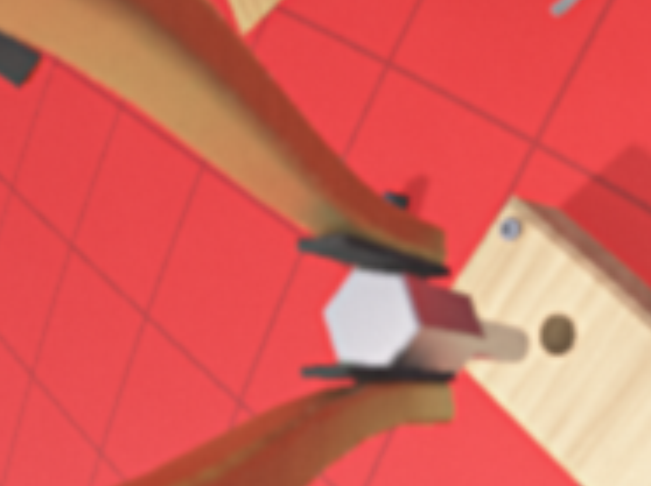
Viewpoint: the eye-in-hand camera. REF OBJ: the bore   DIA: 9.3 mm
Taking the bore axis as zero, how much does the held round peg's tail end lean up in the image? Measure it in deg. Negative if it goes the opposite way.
3
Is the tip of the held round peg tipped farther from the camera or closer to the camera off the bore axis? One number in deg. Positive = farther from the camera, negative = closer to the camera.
13
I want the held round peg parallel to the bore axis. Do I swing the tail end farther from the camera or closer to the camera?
Farther
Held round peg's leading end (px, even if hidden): (513, 345)
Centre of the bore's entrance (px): (557, 334)
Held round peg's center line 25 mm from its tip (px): (465, 336)
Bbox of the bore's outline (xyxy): [538, 312, 577, 357]
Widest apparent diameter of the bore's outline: 45 px
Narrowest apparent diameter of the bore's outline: 39 px
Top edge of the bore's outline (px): (558, 312)
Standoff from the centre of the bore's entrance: 17.0 mm
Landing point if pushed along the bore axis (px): (557, 347)
